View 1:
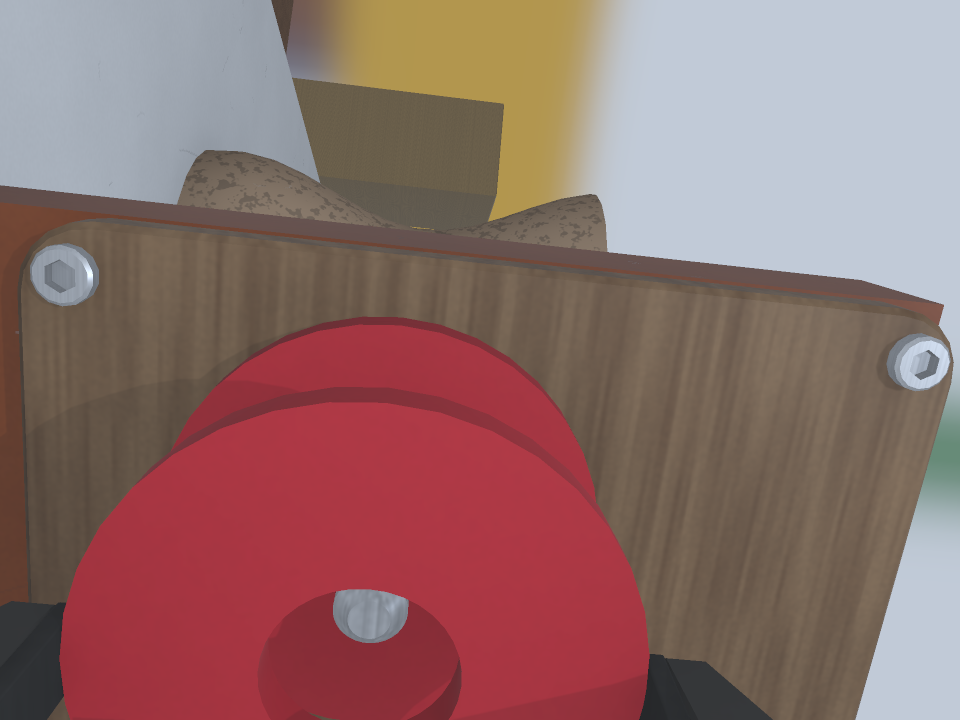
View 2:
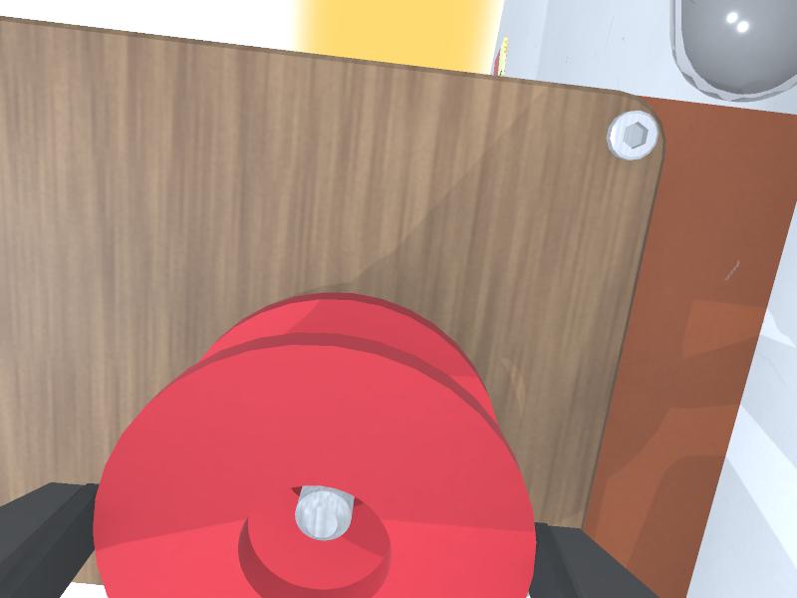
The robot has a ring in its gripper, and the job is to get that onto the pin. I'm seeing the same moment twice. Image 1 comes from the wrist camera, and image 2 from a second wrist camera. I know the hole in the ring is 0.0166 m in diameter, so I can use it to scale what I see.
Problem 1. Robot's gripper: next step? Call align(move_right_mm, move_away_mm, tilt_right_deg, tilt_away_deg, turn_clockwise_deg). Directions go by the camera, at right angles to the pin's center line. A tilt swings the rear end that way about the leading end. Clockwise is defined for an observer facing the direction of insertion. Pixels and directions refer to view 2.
align(0.0, 1.1, 0, 0, 0)
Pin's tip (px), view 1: (369, 620)
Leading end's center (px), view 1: (364, 647)
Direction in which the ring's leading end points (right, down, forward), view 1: [-0.04, -0.25, 0.97]
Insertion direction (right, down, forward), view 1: [-0.04, -0.26, 0.97]
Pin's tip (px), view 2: (321, 523)
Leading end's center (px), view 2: (320, 528)
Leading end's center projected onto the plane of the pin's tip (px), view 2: (322, 515)
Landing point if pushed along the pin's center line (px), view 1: (367, 630)
